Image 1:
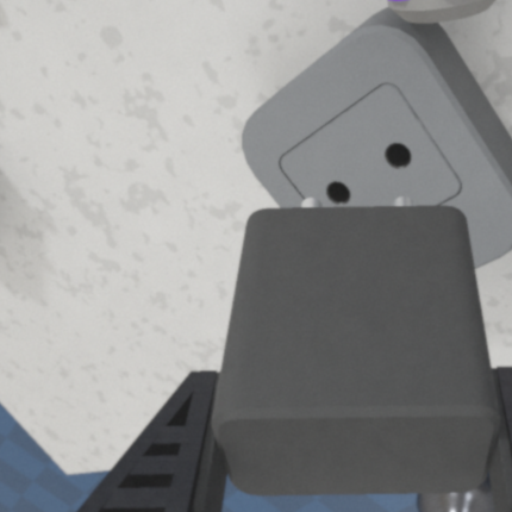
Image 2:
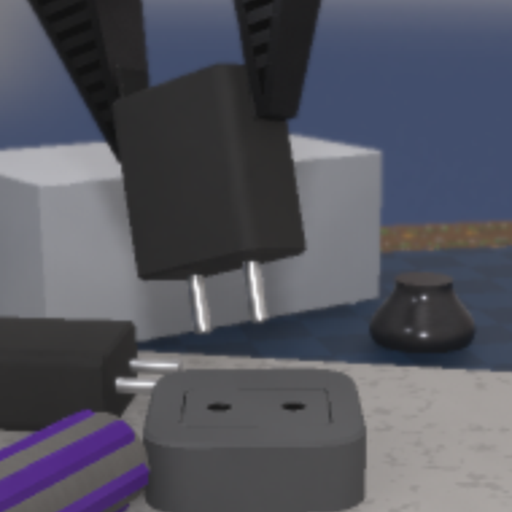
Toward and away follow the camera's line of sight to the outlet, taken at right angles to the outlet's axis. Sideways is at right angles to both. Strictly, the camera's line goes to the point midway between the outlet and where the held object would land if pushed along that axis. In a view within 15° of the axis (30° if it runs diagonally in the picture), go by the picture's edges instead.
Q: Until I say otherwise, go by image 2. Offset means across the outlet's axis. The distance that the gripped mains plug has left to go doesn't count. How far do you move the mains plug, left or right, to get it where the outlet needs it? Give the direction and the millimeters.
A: 6.2 mm right
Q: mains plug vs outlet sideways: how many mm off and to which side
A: 6.2 mm, left
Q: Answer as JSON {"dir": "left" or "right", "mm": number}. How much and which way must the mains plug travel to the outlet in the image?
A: {"dir": "right", "mm": 6.2}
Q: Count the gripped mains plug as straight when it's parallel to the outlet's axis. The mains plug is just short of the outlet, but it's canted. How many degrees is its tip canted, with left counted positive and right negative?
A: -7.8°
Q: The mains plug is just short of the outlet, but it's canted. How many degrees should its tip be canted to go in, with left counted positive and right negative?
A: +7.8°
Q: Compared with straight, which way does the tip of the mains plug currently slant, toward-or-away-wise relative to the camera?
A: Toward the camera
